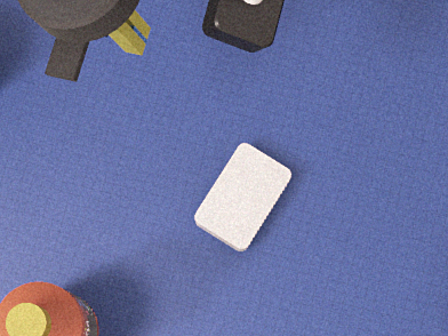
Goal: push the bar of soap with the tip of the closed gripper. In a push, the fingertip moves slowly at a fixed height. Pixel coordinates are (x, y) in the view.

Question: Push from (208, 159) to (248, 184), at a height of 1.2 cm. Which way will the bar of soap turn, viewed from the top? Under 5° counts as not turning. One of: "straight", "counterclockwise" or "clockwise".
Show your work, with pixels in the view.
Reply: In the view, it goes mostly right.
The center of mass is at (242, 197).
The push's line passes above the center of mass.
Pushing right, above the center of mass, turns it clockwise.
Answer: clockwise
